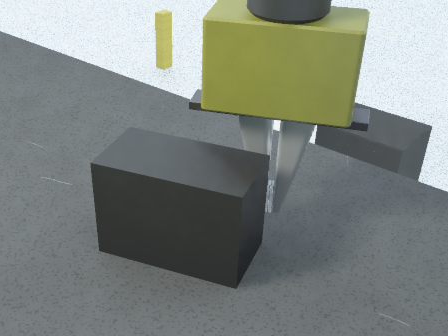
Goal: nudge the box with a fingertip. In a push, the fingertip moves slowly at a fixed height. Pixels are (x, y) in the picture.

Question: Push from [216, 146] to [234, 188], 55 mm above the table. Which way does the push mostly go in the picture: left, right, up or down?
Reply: down

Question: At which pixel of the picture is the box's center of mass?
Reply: [181, 205]

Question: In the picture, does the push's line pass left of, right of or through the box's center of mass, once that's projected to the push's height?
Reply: Right of it

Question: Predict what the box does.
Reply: It slides, and turns clockwise by about 30° (seen from above).
